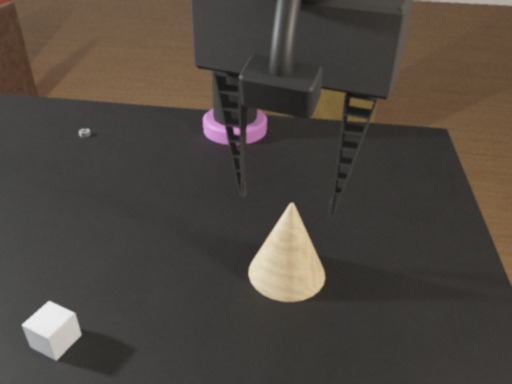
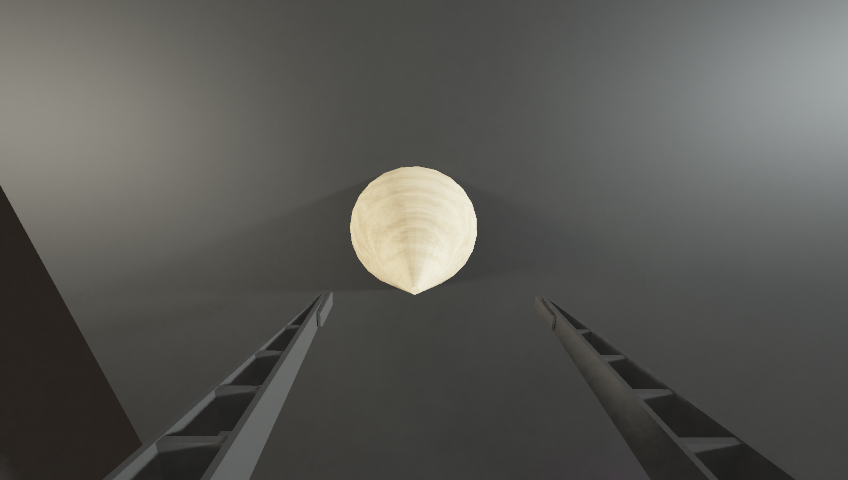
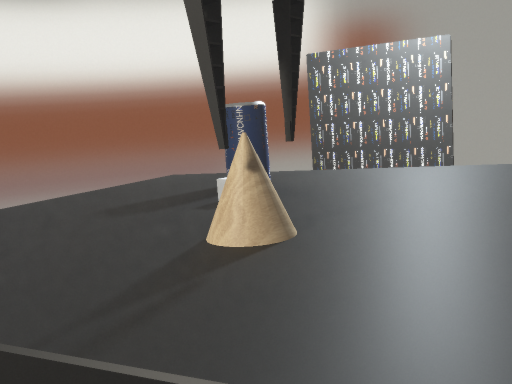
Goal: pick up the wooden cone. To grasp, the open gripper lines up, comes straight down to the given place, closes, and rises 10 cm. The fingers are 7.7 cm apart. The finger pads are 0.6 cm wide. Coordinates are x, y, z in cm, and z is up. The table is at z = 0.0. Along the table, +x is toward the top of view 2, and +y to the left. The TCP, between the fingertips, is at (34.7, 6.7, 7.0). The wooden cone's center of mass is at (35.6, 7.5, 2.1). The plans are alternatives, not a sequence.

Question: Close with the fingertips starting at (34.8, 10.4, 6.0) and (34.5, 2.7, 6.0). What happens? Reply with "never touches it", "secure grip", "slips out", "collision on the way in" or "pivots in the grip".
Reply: slips out

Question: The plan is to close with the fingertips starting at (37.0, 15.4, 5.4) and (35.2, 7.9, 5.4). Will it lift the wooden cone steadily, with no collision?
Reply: No

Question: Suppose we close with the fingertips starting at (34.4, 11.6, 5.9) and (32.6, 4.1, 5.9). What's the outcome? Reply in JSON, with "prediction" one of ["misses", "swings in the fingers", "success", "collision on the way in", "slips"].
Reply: {"prediction": "misses"}

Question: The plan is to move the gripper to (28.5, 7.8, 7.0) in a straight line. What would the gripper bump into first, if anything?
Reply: Nothing

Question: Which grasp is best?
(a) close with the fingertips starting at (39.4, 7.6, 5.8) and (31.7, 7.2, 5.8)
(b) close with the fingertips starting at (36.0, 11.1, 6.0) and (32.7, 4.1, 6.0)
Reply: (a)

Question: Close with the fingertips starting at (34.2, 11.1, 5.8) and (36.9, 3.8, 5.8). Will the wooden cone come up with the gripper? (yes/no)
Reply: yes

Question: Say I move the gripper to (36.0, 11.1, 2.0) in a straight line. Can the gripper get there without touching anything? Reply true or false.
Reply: false

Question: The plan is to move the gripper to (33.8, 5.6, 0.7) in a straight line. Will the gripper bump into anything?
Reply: Yes.

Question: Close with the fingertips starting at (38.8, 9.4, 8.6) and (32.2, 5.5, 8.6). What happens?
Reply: The fingers miss it, and close on air.
